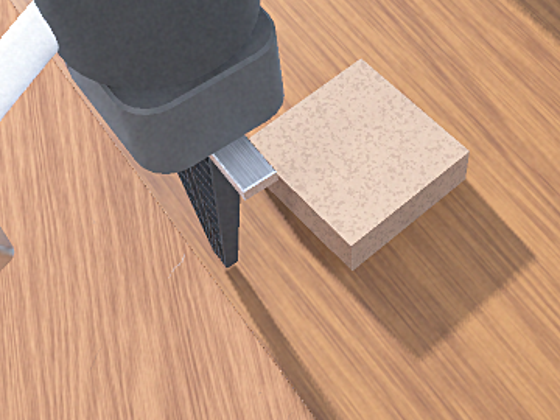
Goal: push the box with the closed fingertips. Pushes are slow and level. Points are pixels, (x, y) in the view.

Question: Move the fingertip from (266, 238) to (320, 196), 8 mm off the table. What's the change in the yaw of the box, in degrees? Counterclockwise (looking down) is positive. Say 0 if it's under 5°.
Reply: 0
